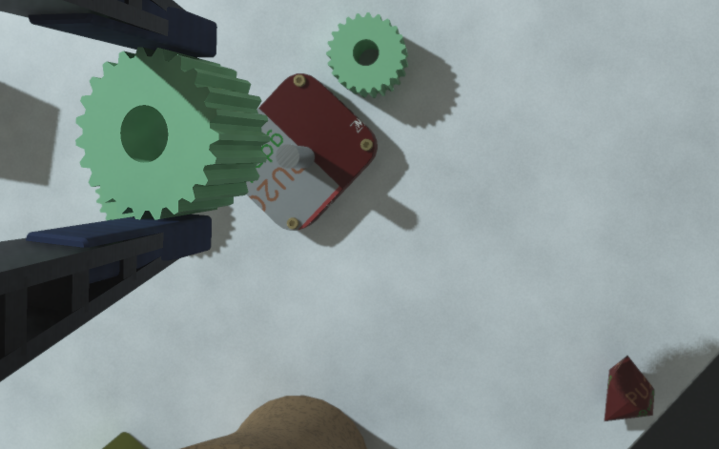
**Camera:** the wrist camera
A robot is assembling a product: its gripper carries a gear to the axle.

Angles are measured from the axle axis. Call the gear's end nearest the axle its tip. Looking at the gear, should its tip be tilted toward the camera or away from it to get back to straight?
away

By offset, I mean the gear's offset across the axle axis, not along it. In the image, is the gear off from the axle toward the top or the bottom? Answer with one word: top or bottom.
top

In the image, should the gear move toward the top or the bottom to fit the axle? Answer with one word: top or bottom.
bottom

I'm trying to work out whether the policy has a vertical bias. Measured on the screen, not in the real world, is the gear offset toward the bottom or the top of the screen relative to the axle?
Top

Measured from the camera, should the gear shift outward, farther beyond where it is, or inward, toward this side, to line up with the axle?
Outward

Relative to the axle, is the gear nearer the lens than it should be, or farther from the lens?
Nearer

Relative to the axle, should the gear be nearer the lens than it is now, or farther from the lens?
Farther

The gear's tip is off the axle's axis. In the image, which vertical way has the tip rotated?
Up
